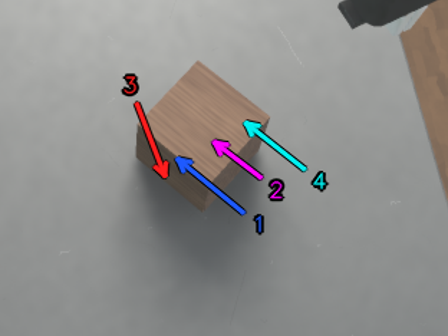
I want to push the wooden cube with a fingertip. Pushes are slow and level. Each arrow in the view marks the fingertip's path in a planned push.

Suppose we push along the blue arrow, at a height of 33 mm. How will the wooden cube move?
It slides, and turns clockwise by about 40° (seen from above).
